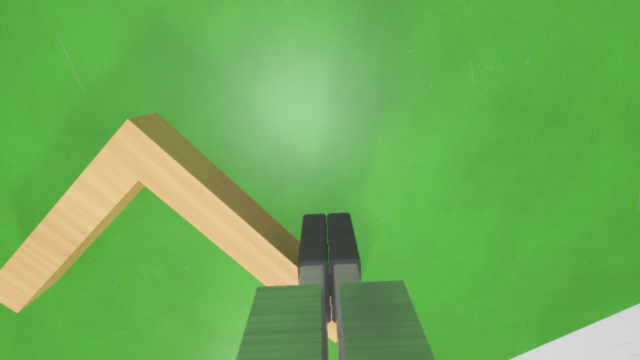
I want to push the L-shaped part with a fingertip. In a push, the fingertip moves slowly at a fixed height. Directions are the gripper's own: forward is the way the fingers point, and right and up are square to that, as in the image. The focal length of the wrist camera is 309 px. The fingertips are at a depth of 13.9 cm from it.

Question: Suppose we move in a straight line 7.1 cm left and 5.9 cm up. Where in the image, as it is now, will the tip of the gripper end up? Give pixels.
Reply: [139, 114]

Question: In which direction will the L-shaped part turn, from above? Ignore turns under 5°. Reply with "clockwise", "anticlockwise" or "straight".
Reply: straight
